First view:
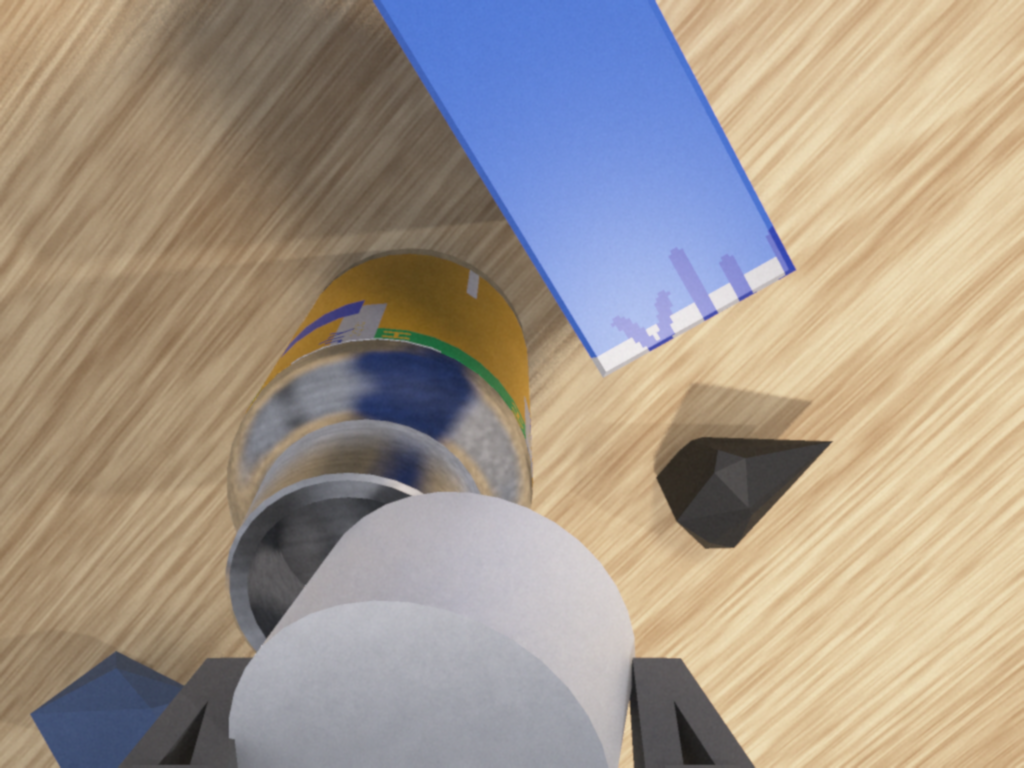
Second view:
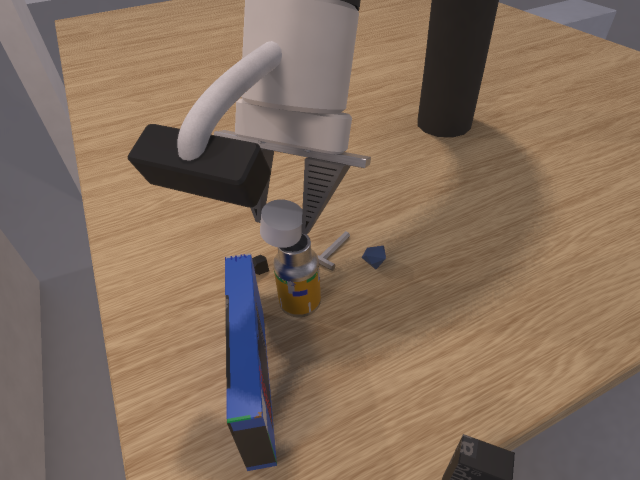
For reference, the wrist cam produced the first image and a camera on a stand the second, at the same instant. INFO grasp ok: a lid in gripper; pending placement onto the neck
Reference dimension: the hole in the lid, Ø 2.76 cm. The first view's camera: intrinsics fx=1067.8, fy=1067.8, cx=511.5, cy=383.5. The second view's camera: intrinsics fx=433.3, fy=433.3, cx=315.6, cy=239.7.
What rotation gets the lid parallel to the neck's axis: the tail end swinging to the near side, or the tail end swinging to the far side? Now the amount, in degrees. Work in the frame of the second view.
6° to the far side
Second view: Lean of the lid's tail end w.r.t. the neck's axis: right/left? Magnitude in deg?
10° right
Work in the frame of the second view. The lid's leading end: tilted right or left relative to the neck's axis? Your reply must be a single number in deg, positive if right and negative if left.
-10
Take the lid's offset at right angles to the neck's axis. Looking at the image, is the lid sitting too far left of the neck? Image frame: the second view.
Yes
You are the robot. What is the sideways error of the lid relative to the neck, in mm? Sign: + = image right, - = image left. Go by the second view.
-8.9 mm
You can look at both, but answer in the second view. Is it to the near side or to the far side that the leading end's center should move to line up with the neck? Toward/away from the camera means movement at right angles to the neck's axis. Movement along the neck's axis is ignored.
near side
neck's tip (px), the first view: [353, 592]
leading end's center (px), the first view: [470, 639]
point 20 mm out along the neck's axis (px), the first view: [319, 724]
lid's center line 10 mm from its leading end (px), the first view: [443, 704]
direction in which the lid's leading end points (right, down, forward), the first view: [0.20, -0.34, 0.92]
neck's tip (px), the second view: [293, 241]
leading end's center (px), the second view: [280, 232]
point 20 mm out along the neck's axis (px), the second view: [291, 221]
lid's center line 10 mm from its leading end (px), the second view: [282, 222]
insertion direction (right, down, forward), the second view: [0.04, 0.72, 0.69]
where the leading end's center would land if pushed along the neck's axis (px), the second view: [281, 236]
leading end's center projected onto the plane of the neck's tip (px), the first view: [472, 615]
